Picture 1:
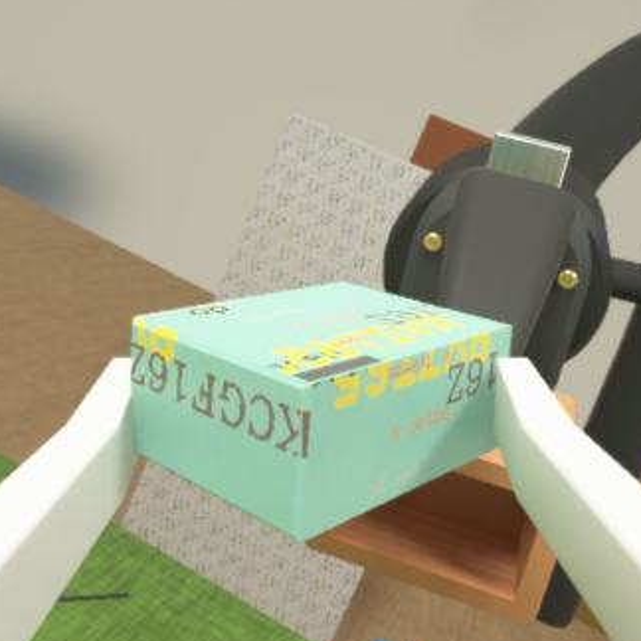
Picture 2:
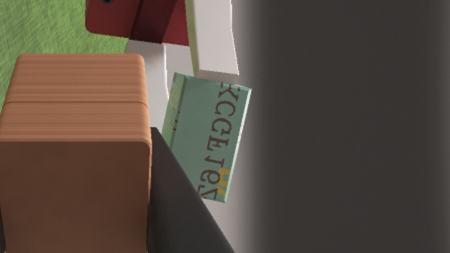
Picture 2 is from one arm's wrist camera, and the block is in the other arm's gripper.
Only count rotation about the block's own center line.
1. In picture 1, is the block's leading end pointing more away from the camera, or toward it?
away
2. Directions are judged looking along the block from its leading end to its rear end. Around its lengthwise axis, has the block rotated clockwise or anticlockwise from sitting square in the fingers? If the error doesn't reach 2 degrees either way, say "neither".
anticlockwise
